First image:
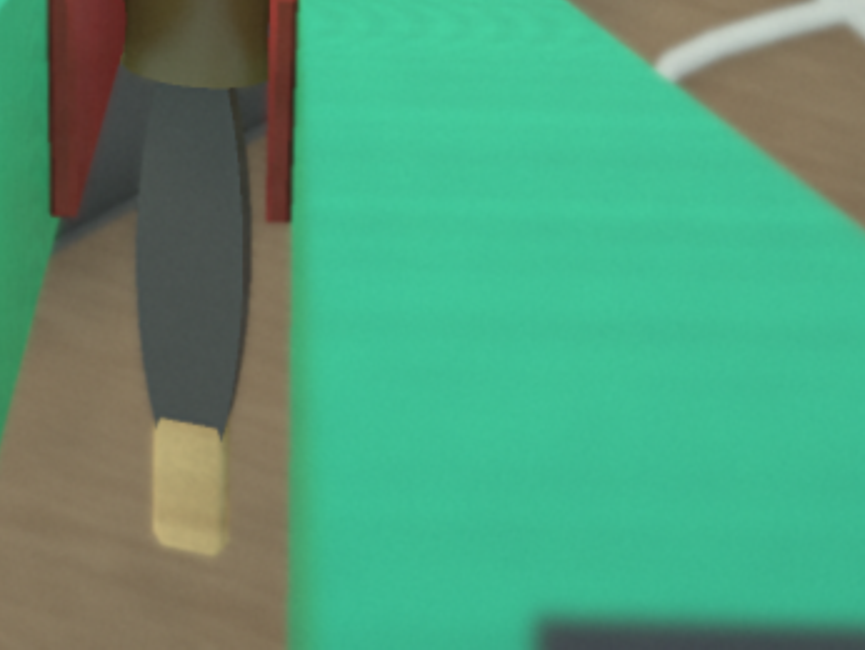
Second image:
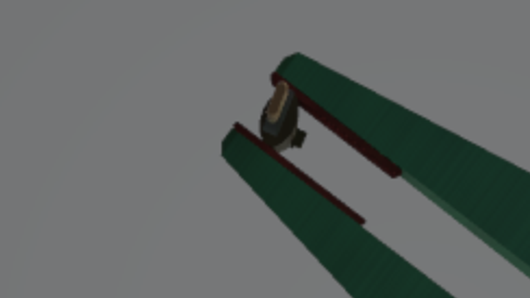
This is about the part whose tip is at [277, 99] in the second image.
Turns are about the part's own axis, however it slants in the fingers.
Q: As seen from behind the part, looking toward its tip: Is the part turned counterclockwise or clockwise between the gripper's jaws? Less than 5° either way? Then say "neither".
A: Clockwise

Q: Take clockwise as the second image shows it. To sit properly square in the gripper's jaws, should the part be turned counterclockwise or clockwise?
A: Clockwise

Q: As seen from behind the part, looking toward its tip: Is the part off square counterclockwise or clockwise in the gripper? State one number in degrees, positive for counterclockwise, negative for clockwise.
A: -14.6

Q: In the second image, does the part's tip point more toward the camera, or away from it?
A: Toward

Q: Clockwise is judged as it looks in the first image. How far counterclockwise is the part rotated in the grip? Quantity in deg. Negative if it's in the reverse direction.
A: -14.6
